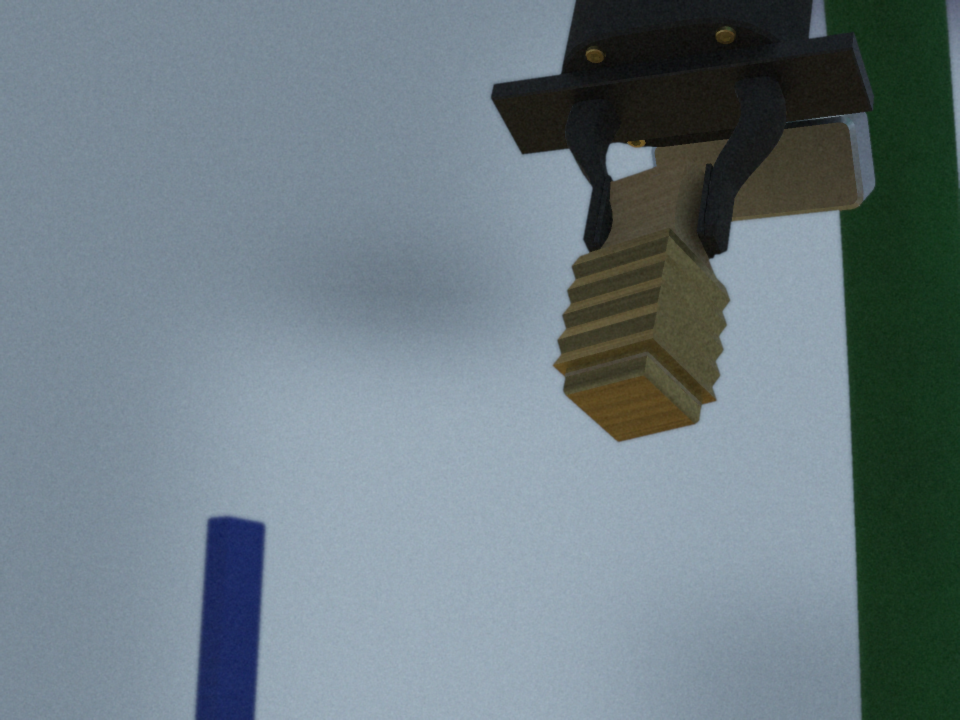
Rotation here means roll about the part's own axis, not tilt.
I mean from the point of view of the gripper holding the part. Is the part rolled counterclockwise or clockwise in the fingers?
clockwise
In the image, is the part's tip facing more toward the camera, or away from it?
toward
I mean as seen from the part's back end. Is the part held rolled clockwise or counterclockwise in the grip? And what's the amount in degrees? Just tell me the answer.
clockwise, 15.8 degrees
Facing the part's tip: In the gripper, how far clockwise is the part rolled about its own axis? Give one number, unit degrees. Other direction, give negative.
-15.8
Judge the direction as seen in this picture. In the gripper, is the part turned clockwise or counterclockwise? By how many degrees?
counterclockwise, 15.8 degrees
